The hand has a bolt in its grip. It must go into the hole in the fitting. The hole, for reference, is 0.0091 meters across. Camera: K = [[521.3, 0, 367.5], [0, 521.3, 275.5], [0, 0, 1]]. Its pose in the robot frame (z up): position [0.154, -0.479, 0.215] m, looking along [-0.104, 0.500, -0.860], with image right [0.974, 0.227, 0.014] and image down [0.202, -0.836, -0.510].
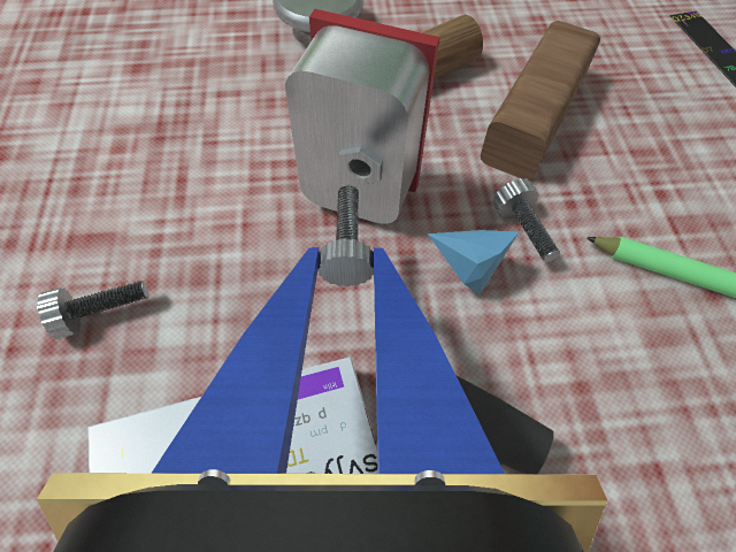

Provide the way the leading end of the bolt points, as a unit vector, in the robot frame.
[-0.22, 0.97, -0.04]
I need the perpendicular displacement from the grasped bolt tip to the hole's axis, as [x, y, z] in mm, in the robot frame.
[0.1, 0.0, -0.1]
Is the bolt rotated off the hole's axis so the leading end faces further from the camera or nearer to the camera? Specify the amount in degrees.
further, 8°
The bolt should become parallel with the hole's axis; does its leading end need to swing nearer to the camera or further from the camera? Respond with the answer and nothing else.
nearer
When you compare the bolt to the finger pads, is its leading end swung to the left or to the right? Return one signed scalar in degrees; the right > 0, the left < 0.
0
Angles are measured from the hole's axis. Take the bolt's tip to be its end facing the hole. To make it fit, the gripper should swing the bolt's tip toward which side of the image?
Right
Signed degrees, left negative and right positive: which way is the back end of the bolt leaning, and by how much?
+18°
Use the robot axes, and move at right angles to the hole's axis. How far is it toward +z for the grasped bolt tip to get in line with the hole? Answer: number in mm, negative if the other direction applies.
0
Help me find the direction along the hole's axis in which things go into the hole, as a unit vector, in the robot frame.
[0.11, 0.99, 0.00]
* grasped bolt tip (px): [348, 191]
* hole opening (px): [359, 169]
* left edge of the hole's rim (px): [349, 163]
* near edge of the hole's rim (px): [362, 162]
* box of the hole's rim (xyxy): [348, 160, 370, 177]
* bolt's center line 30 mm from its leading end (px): [346, 256]
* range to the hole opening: 20.7 cm
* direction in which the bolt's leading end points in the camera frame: [0.00, -0.84, 0.54]
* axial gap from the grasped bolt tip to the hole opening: 12 mm
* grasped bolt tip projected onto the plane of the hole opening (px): [359, 168]
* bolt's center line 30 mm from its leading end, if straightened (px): [318, 253]
